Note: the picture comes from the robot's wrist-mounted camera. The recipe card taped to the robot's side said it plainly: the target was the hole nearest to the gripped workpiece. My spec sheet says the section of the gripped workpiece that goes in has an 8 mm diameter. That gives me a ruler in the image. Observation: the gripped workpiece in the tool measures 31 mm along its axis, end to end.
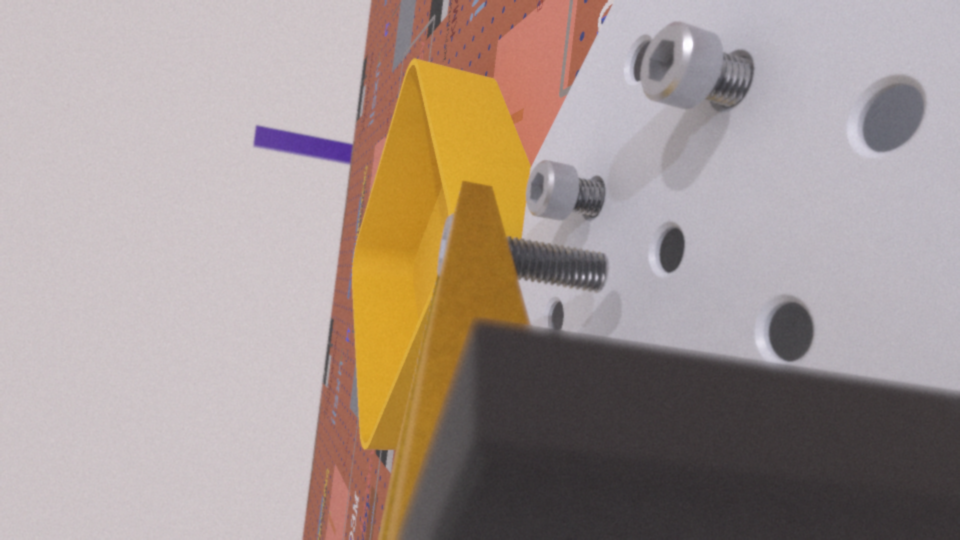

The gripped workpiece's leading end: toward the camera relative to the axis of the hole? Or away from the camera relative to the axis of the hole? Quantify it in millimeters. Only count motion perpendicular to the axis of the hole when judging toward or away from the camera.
8.5 mm away
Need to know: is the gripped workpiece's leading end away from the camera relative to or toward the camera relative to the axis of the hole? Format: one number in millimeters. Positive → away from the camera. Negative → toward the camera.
8.5
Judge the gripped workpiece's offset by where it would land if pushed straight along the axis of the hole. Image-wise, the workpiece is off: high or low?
Low
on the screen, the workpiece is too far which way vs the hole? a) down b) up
a
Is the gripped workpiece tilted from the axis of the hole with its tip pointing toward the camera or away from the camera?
Toward
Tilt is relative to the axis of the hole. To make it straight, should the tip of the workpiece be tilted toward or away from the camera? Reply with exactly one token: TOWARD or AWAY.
AWAY
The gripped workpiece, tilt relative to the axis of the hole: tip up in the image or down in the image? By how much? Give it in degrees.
1 deg down
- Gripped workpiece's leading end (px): (601, 272)
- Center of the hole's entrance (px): (666, 249)
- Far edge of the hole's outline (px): (651, 247)
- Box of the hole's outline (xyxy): [651, 226, 681, 272]
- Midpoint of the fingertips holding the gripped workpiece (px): (461, 235)
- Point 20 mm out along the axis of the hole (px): (570, 233)
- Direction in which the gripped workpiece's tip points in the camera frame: [0.97, 0.16, 0.17]
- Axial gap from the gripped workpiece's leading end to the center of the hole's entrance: 7.5 mm
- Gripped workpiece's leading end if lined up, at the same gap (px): (631, 243)
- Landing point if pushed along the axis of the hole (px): (633, 277)
